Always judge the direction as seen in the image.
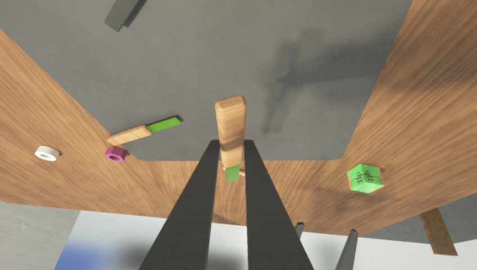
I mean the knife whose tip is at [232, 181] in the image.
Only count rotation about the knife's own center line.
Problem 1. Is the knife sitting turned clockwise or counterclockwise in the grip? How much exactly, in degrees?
counterclockwise, 20 degrees
